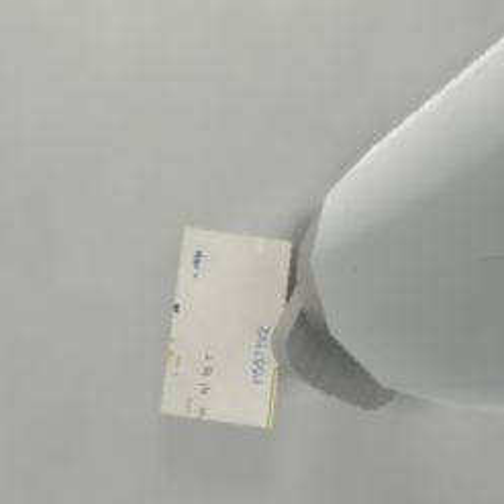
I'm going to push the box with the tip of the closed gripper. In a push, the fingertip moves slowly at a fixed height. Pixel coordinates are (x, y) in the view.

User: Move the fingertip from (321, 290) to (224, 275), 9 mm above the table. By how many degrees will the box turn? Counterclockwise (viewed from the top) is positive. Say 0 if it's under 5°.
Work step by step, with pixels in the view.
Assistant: In the view, it goes mostly left.
The center of mass is at (225, 325).
The push's line passes above the center of mass.
Pushing left, above the center of mass, turns it counterclockwise.
Answer: 33
